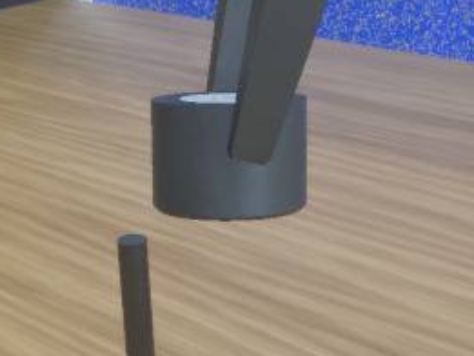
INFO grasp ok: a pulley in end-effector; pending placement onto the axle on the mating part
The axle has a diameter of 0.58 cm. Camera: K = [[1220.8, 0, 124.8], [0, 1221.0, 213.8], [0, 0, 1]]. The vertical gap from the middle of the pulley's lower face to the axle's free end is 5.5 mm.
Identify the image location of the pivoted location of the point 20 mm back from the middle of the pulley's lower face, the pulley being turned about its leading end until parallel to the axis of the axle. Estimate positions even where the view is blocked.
(225, 104)
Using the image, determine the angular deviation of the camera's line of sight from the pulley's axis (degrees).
79°
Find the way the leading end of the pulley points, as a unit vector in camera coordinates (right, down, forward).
[0.03, 0.98, 0.19]
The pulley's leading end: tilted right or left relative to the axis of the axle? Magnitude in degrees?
left, 2°
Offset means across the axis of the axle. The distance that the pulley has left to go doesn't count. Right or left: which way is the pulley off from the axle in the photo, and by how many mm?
Right, 18.9 mm
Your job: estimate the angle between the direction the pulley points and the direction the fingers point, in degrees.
15°
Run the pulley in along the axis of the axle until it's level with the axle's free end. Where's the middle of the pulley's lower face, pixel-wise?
(230, 234)
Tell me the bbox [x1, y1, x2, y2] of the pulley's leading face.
[153, 193, 306, 222]
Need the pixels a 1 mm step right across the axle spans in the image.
5.2
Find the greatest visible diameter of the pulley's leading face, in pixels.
153 px
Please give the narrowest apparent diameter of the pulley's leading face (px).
28 px
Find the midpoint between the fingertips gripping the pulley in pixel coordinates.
(230, 156)
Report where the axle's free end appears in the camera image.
(131, 239)
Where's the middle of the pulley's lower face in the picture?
(229, 207)
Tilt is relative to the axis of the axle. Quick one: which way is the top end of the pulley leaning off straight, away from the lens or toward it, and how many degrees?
Away from the lens, 10°
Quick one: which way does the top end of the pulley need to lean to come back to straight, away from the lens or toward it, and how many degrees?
Toward the lens, 10°
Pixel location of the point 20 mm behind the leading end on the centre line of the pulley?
(228, 101)
